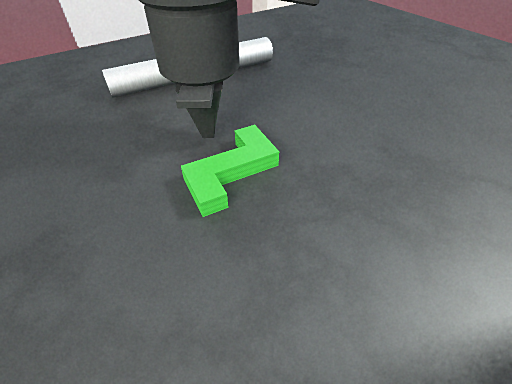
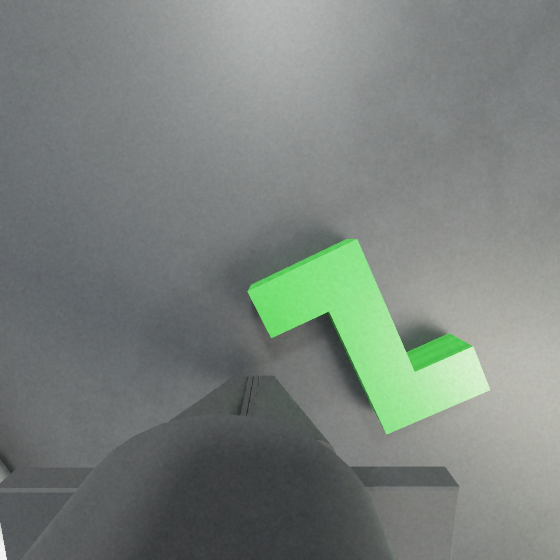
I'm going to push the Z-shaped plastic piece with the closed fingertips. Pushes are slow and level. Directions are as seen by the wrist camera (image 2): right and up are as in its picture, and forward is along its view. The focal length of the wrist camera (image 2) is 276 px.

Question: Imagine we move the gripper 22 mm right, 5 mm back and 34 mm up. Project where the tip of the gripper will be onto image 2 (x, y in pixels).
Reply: (307, 305)

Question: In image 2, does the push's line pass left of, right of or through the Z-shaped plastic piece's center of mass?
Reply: Left of it

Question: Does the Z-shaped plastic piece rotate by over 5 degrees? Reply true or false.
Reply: true

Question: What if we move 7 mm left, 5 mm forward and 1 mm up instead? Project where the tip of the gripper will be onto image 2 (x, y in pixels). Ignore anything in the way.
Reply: (239, 380)
